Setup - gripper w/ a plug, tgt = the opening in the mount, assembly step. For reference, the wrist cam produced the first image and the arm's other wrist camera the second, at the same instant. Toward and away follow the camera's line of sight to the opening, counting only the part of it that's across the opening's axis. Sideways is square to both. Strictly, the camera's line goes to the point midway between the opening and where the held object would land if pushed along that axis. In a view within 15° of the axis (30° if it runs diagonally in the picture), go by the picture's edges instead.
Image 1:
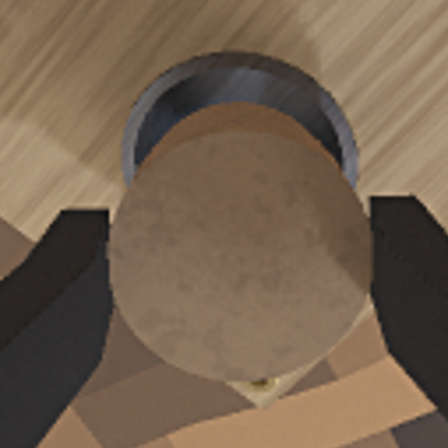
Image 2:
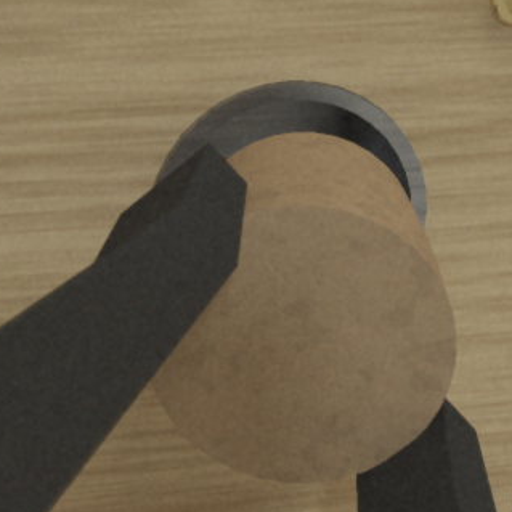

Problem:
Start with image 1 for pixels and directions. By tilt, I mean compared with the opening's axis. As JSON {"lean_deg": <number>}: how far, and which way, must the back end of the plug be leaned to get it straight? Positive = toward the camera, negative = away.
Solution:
{"lean_deg": -12.8}

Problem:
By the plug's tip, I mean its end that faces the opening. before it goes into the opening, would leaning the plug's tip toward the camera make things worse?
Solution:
no

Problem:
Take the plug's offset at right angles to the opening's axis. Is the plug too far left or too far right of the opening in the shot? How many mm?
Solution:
Right, 1.1 mm

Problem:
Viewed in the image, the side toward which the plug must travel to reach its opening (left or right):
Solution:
Left

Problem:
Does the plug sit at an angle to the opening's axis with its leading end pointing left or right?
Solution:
Left

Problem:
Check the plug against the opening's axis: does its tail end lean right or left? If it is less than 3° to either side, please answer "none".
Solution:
Right
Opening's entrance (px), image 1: (238, 165)
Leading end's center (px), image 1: (238, 194)
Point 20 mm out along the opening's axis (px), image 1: (219, 229)
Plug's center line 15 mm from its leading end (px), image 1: (239, 225)
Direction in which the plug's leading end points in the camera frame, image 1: [0.07, -0.29, 0.95]
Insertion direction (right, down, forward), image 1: [0.20, -0.47, 0.86]
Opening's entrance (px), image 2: (290, 220)
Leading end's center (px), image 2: (303, 238)
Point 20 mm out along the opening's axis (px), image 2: (328, 283)
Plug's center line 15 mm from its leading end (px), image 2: (302, 291)
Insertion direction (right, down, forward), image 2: [-0.23, -0.39, 0.89]
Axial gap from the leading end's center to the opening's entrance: 8.6 mm
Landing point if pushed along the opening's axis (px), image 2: (287, 212)
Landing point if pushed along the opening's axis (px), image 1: (245, 167)
